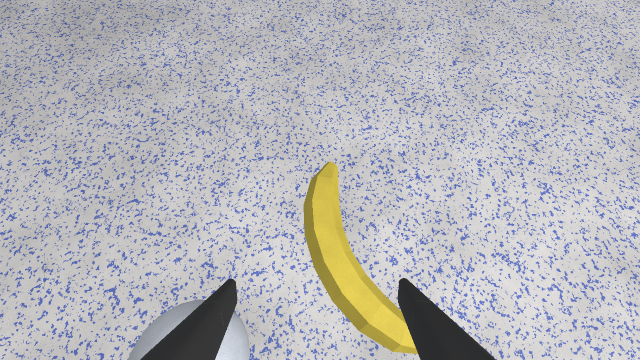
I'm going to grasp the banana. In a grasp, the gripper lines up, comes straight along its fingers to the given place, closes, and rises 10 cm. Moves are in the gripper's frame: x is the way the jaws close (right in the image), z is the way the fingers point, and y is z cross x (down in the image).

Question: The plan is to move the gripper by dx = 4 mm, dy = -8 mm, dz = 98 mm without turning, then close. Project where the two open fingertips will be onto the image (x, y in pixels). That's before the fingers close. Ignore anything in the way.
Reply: [276, 203] and [367, 203]

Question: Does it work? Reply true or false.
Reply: true

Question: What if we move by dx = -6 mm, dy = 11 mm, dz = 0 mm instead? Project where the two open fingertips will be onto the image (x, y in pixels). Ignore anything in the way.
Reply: [226, 310] and [384, 309]

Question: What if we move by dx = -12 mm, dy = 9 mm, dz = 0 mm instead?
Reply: [213, 306] and [372, 305]

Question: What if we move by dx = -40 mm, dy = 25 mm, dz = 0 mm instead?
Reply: [161, 333] and [315, 332]

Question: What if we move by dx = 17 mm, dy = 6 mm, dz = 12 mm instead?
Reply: [277, 285] and [423, 285]

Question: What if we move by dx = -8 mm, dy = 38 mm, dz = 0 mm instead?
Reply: [227, 353] and [377, 352]
